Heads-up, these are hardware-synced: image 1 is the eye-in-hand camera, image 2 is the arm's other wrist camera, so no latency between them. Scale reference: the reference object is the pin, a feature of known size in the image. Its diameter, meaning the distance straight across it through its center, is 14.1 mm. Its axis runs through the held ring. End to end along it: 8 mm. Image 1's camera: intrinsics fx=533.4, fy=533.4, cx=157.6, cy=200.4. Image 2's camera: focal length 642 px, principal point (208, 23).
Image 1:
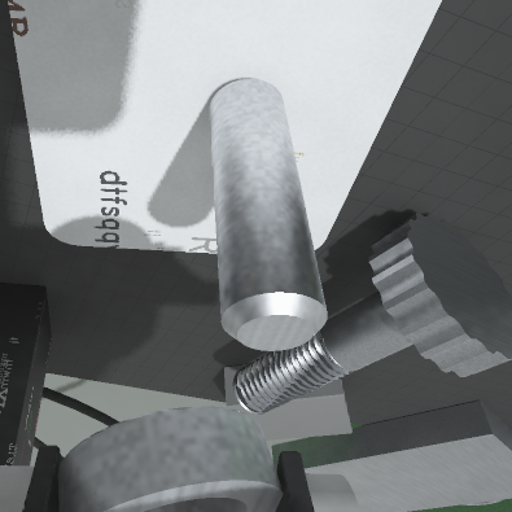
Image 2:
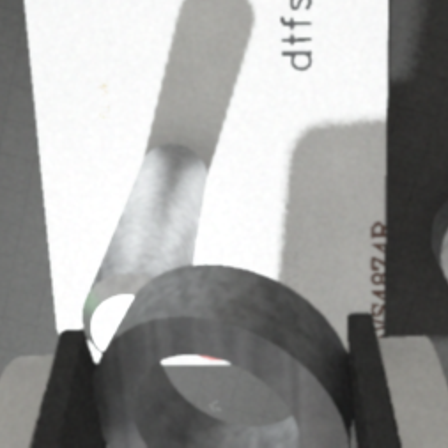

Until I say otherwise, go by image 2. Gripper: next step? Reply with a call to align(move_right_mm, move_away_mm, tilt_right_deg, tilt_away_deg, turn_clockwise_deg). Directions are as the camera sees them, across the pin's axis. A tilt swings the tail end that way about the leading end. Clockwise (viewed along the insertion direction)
align(-12.8, 9.3, 11, -8, 0)
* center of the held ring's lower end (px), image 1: (162, 455)
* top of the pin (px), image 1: (275, 333)
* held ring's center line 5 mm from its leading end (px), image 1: (170, 498)
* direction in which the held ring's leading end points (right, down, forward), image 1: [-0.19, -0.68, 0.71]
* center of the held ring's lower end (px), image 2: (233, 363)
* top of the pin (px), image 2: (129, 329)
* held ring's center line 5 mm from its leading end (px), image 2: (221, 402)
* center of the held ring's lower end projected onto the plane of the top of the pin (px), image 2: (236, 285)
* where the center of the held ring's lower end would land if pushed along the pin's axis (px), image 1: (164, 350)
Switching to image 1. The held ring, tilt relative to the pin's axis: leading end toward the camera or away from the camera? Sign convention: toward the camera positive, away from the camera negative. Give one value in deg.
-3
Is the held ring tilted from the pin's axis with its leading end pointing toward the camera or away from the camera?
away
